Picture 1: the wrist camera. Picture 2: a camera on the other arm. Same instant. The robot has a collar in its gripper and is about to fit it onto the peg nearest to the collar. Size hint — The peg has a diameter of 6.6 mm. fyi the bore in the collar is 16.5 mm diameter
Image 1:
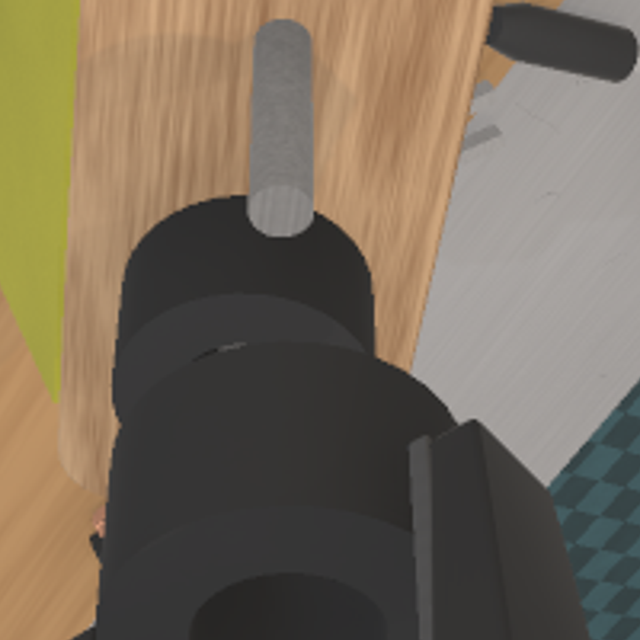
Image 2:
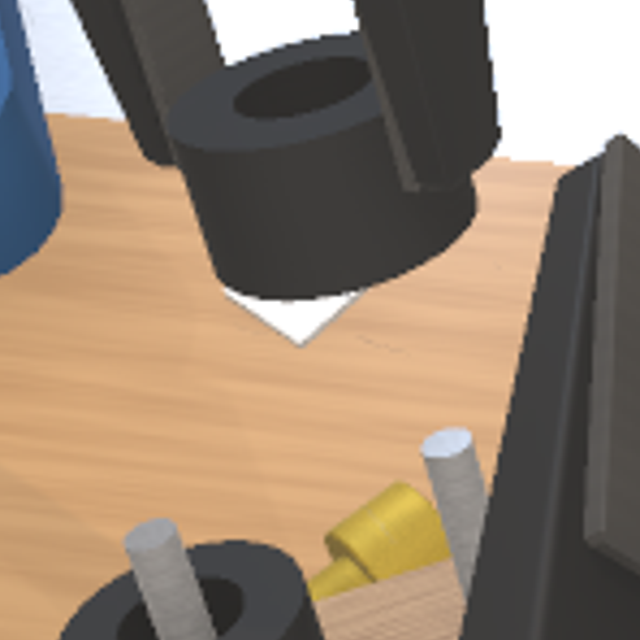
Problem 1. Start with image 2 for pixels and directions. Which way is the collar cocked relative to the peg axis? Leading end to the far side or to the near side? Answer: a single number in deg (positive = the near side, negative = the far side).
0.0
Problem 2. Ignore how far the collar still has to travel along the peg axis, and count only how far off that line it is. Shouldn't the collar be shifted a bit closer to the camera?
No
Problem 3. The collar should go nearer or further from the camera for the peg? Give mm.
Further, 1.5 mm.
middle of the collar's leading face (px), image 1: [289, 473]
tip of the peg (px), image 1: [281, 211]
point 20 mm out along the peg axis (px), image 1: [280, 342]
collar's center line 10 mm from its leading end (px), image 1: [289, 557]
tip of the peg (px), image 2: [446, 443]
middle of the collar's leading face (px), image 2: [347, 233]
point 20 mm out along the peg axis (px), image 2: [407, 306]
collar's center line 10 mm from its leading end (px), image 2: [325, 157]
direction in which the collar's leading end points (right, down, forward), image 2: [0.17, 0.88, 0.45]
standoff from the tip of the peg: 32.3 mm
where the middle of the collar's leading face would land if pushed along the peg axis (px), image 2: [413, 459]
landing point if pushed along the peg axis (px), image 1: [290, 247]
